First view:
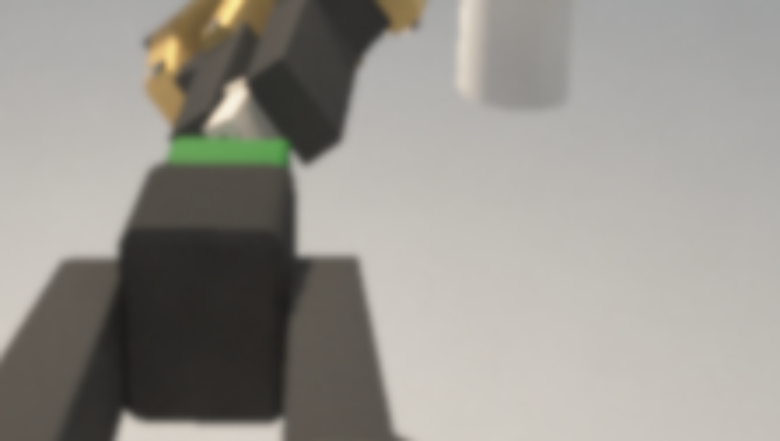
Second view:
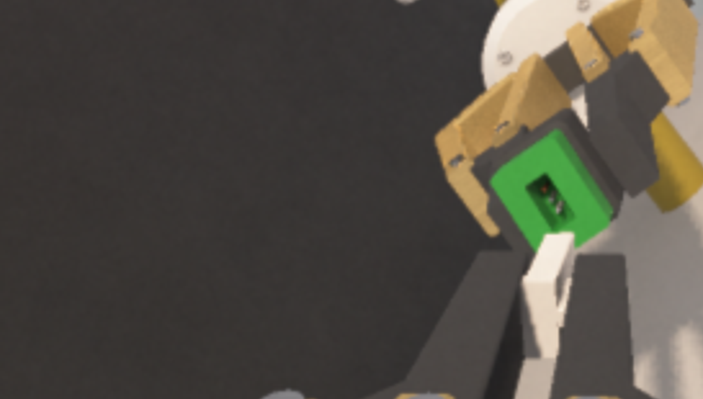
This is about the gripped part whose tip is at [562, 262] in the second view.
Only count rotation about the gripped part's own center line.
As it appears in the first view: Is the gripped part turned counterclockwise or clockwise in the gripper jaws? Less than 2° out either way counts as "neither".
clockwise

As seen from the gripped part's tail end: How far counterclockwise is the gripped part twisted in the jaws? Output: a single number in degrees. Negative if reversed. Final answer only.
6
